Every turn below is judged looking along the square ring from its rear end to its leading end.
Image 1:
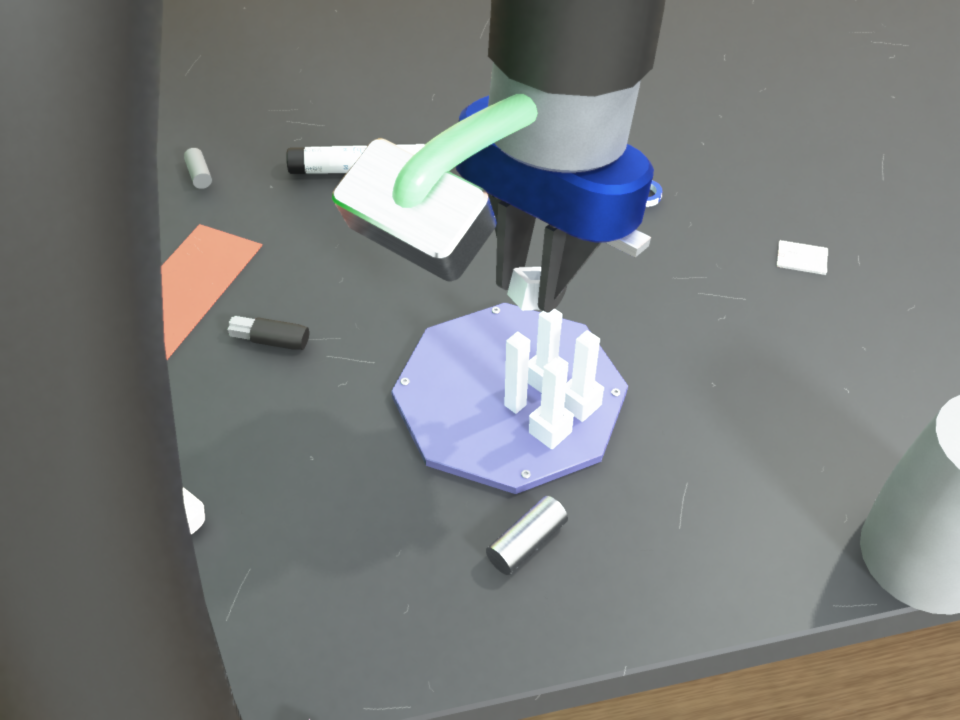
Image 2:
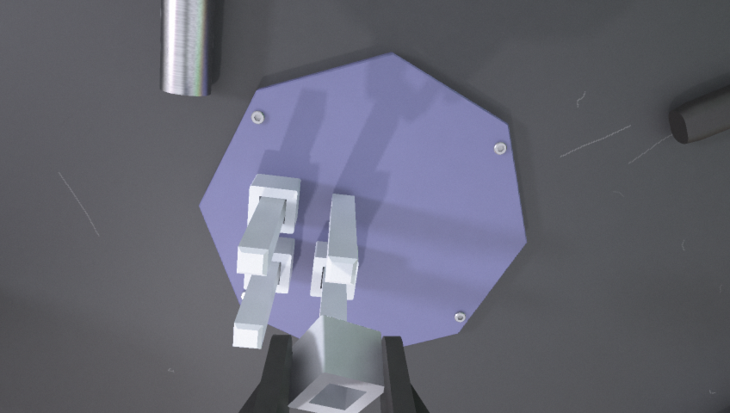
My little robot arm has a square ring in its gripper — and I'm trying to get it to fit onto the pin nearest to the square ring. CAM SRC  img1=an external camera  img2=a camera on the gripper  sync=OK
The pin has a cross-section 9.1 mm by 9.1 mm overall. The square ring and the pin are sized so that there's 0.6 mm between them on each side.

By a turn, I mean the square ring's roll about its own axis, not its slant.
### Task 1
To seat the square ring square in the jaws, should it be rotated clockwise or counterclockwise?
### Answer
Counterclockwise
